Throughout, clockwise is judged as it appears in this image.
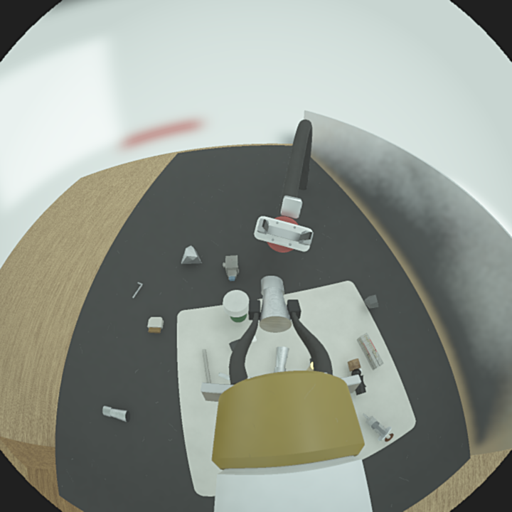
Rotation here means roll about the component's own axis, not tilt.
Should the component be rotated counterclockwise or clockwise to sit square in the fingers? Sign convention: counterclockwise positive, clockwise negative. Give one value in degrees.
5
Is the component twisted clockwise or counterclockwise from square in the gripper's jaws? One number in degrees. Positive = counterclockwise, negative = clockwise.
-5
